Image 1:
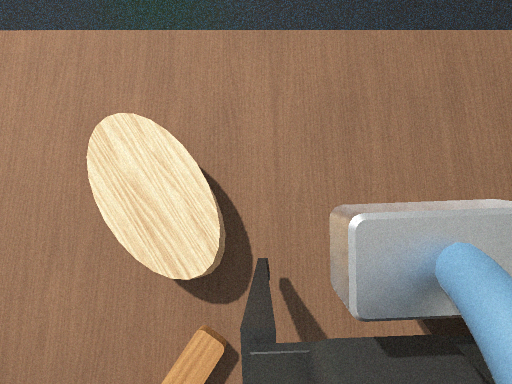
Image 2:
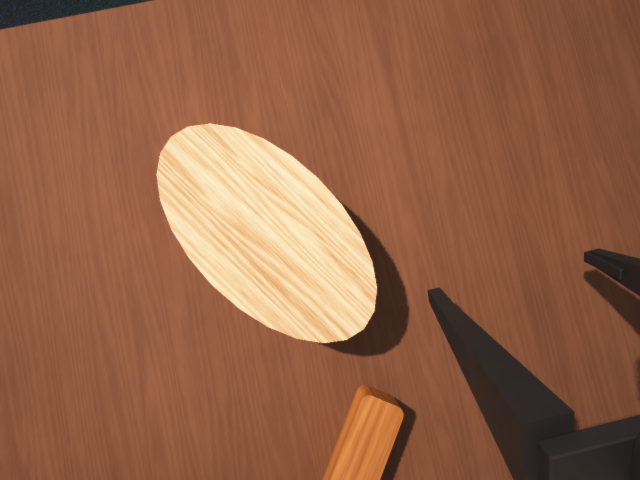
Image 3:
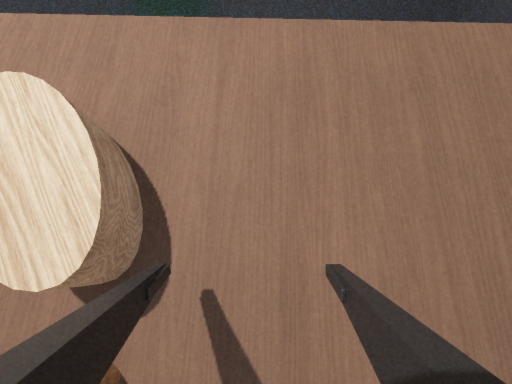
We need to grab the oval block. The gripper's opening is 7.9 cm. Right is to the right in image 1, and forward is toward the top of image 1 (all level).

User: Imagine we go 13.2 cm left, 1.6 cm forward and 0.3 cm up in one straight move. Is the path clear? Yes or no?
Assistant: No
